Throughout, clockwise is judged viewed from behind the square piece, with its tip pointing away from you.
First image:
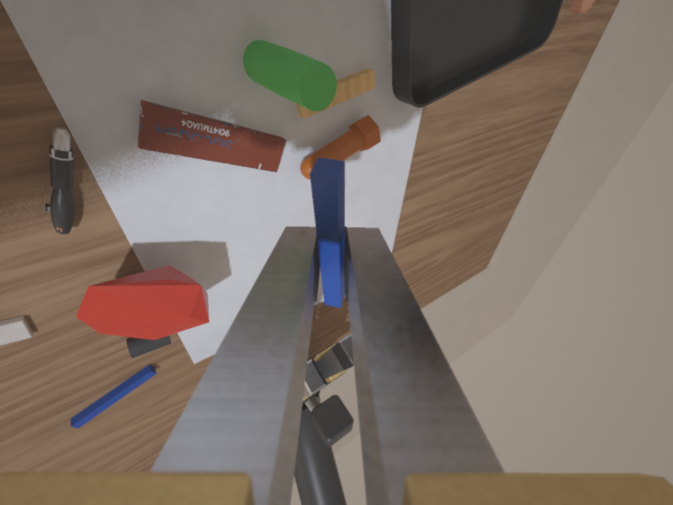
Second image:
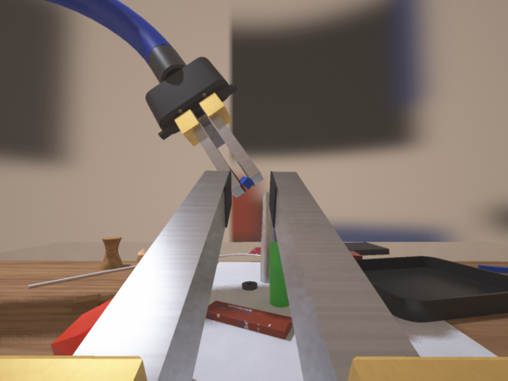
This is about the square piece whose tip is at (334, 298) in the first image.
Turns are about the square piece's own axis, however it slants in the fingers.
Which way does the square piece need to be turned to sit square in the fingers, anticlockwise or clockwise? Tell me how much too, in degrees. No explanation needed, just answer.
Anticlockwise, 15 degrees
